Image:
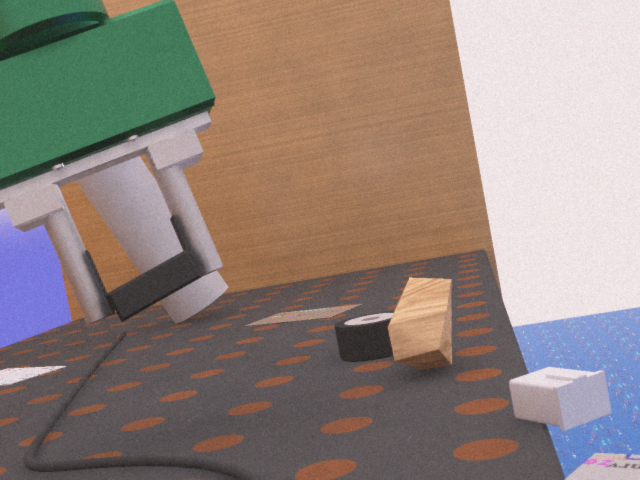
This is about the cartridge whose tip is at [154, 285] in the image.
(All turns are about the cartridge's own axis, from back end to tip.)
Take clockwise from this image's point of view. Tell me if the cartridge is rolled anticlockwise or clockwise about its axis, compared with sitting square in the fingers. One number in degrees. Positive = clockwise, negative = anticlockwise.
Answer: -6

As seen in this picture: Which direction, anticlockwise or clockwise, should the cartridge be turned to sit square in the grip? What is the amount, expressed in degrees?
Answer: 6° clockwise
